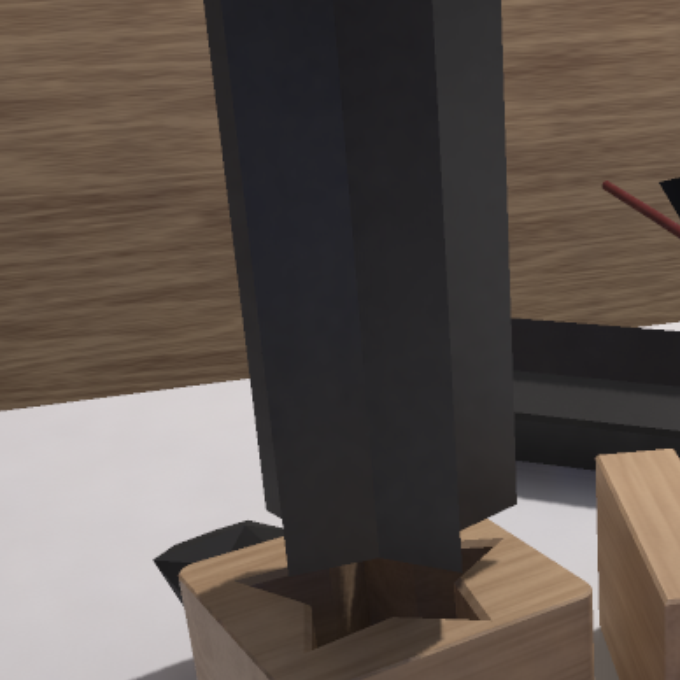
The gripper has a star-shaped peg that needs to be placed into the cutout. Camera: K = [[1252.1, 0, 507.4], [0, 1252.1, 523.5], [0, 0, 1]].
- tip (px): (387, 524)
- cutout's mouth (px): (379, 578)
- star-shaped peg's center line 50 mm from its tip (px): (360, 190)
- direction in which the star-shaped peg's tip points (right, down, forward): [0.03, 0.91, 0.42]
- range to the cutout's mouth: 19.5 cm
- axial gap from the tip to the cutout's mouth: 8.6 mm
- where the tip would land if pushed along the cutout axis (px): (392, 574)

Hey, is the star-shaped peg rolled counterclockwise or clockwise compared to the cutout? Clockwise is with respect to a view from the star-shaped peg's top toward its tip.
clockwise

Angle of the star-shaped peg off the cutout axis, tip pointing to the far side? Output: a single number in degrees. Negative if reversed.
-1

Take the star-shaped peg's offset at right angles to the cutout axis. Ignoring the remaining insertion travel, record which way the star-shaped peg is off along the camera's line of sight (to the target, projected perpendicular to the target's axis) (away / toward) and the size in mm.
Away, 0.9 mm

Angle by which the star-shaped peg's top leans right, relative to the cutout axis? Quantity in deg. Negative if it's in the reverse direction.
+1

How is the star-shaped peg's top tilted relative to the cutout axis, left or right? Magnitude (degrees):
right, 1°
